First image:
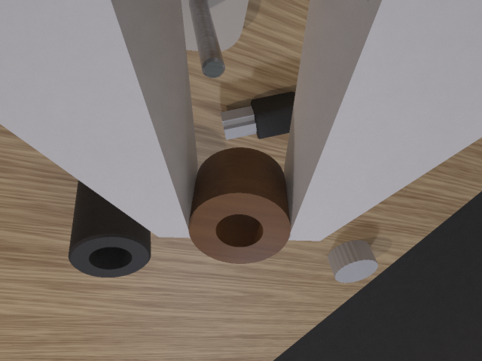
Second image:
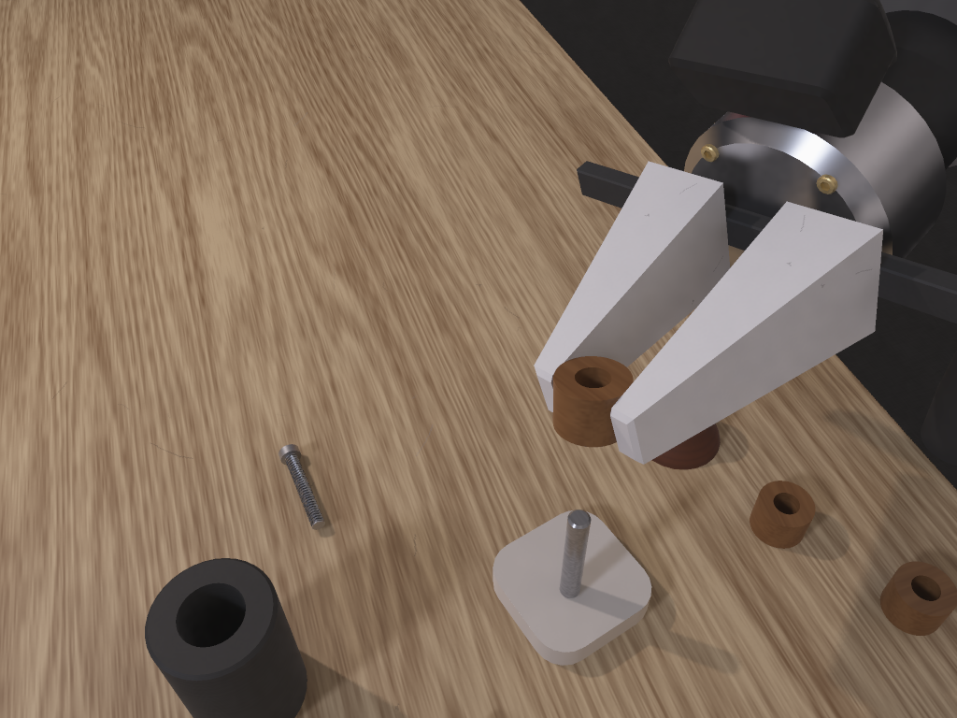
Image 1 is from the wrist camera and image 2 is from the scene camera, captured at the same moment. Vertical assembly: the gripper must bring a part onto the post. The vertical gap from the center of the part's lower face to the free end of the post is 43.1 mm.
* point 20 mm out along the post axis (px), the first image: [224, 113]
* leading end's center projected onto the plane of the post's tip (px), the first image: [214, 71]
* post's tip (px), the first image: [213, 69]
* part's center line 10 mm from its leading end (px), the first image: [239, 216]
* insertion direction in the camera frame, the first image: [-0.17, -0.73, 0.66]
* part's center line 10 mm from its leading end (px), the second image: [592, 390]
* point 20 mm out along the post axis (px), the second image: [585, 476]
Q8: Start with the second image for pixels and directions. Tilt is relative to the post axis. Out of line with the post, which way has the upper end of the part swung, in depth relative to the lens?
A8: Away from the lens
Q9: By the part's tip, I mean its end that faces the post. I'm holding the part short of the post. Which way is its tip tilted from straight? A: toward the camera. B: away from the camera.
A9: A
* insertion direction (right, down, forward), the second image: [0.01, 0.69, 0.73]
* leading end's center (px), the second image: [591, 423]
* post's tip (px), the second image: [579, 517]
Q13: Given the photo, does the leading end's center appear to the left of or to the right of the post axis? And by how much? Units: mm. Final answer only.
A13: left, 0.3 mm
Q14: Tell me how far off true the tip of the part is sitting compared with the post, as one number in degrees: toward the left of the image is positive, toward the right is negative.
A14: -4°
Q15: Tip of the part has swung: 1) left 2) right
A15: 2
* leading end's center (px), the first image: [240, 183]
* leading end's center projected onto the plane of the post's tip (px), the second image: [578, 519]
